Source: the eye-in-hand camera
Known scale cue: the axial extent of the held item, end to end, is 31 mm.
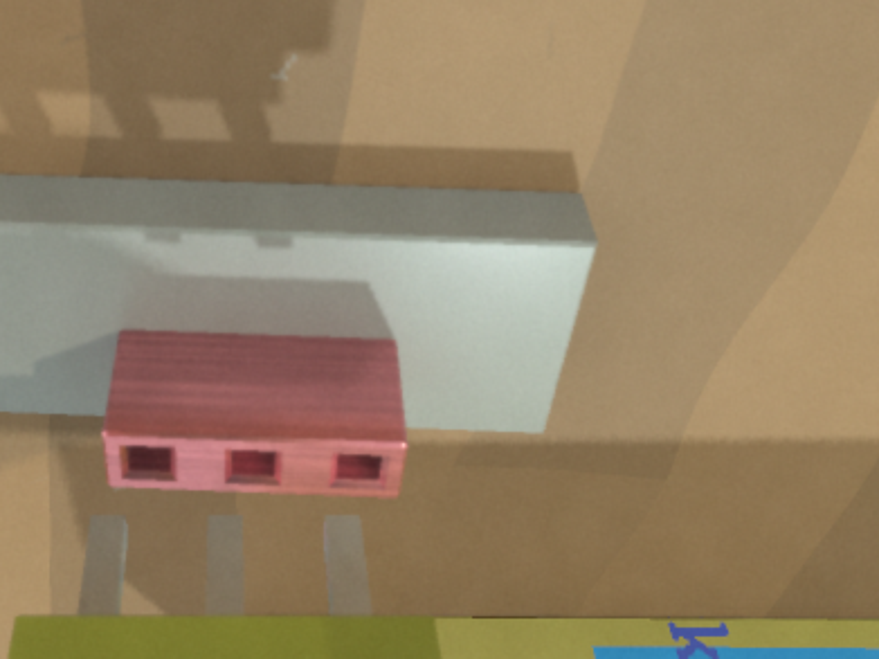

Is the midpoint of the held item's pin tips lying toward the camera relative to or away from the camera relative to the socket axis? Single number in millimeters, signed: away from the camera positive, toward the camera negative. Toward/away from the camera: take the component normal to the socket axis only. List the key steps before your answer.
Leading end at (225, 527), socket at (253, 467)
Gap along the axis ≈ 10.6 mm
Pushed straight in, it lands at (229, 441)
Its miss has a component of 24.7 px toward the camera
Scale that way ≈ 5.48 px/mm
Offset = 24.7 / 5.48 = 4.5 mm
Final answer: -4.5
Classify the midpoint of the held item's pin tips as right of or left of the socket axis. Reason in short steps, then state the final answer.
Leading end at (225, 527), socket at (253, 467)
Gap along the axis ≈ 10.6 mm
Pushed straight in, it lands at (229, 441)
Its miss has a component of 24.6 px left
Scale that way ≈ 8.89 px/mm
Offset = 24.6 / 8.89 = 2.8 mm
Final answer: left
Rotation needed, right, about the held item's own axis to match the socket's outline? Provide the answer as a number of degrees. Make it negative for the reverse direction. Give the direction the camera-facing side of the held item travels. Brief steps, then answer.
Across its leading end, its midline runs from (91, 527) to (358, 527)
Matched to the socket, that would run from (91, 526) to (358, 527)
So it's rolled about 0°
Final answer: 0
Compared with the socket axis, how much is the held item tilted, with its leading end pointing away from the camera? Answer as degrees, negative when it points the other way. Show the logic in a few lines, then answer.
Leading end at (225, 527)
10 mm back along its center line: (224, 614)
If it were straight, that would be at (220, 621)
The difference has a component of 6.3 px toward the camera
At about 5.5 px/mm, that's 6.3 / 5.5 = 1.1 mm
Its rear end leans asin(1.1 / 10) = 6° that way, so its leading end points away from the camera
Final answer: 6
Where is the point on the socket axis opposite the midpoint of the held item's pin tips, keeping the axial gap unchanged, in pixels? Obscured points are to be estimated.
(250, 553)
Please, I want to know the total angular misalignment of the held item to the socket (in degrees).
7 degrees
